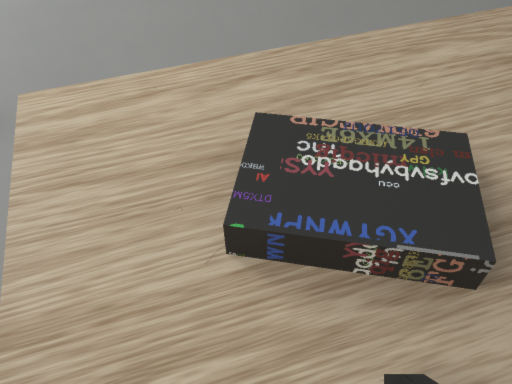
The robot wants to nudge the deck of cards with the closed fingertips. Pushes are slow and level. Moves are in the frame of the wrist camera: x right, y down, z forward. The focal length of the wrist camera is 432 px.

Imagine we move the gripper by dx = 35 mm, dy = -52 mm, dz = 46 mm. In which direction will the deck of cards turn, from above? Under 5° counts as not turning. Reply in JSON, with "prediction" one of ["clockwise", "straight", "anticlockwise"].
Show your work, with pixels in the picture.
The push goes from (402, 381) to (450, 206).
In the picture, it goes mostly up.
The center of mass is at (352, 190).
The push's line passes right of the center of mass.
Pushing up, right of the center of mass, turns it counterclockwise.
Answer: {"prediction": "anticlockwise"}

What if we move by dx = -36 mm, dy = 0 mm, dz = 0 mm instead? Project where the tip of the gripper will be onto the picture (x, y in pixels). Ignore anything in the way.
(285, 381)

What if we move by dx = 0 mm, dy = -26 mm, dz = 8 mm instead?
(394, 290)

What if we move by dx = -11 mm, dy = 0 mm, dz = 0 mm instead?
(368, 381)

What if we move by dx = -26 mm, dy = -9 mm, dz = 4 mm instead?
(316, 348)

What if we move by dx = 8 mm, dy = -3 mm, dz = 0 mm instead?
(427, 372)
